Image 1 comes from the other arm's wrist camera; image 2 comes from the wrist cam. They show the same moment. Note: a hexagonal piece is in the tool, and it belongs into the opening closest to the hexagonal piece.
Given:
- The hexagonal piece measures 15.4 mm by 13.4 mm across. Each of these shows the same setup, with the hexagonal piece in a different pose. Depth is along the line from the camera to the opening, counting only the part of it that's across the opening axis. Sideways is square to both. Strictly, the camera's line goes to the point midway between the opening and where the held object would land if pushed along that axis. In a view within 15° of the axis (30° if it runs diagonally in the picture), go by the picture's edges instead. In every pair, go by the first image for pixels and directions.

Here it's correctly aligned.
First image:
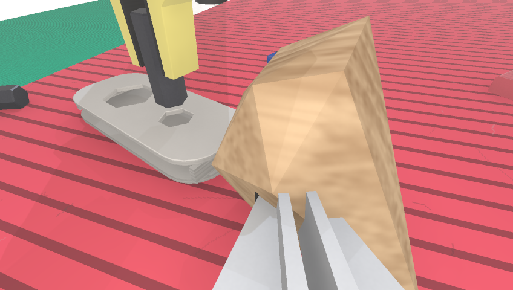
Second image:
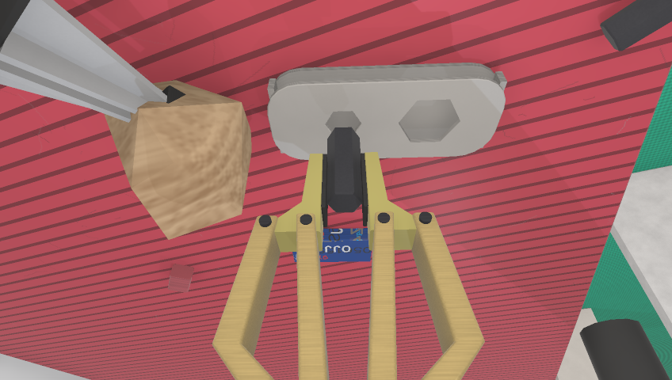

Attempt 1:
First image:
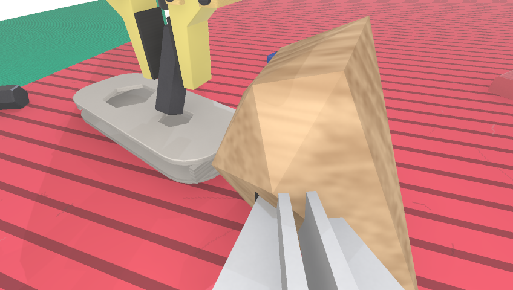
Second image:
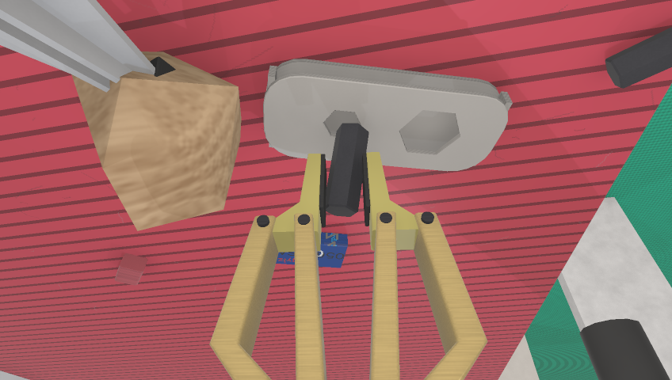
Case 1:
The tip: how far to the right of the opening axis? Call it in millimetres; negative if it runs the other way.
-2.3

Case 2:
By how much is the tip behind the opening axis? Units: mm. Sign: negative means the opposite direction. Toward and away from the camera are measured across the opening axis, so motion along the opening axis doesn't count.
4.4

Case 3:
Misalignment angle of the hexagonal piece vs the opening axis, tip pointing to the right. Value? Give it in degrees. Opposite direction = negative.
-19

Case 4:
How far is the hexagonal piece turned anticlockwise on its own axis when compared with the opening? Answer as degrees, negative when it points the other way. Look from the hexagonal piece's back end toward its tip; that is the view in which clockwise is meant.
17
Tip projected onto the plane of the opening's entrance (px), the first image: (170, 113)
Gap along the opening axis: 2.5 mm

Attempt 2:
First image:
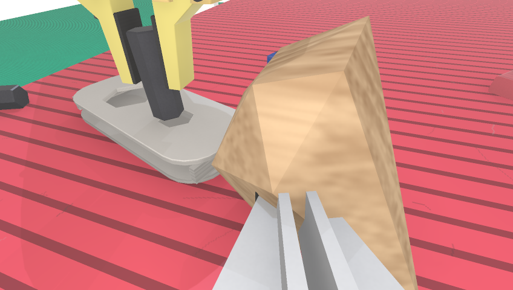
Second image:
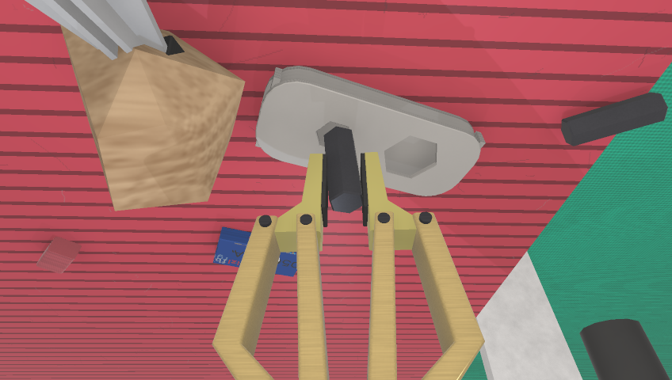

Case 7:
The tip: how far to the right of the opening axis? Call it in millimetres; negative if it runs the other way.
-2.9

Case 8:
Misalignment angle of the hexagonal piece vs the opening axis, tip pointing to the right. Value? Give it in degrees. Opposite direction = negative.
1

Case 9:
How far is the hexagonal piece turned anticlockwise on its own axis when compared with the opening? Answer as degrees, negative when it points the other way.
2
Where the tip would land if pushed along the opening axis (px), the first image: (170, 117)
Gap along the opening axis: 2.3 mm

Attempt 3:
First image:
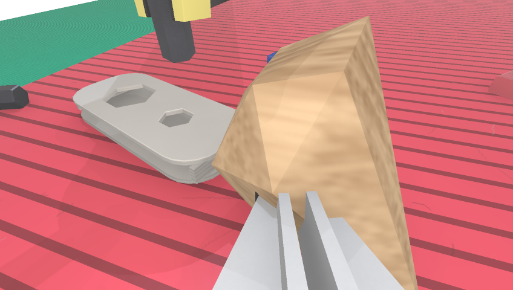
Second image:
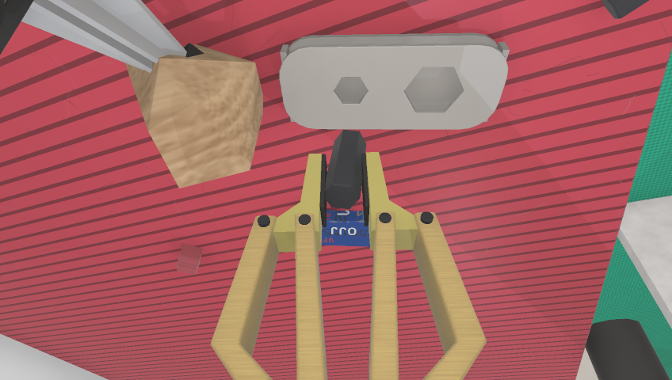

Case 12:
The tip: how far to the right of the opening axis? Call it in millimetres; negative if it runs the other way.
7.9

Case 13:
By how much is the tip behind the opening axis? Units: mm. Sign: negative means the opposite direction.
6.1

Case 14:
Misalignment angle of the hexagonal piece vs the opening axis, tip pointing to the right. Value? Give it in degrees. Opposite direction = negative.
2

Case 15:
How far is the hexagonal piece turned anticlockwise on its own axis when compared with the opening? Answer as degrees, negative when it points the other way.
-4
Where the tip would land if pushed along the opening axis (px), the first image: (190, 108)
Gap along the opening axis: 28.7 mm
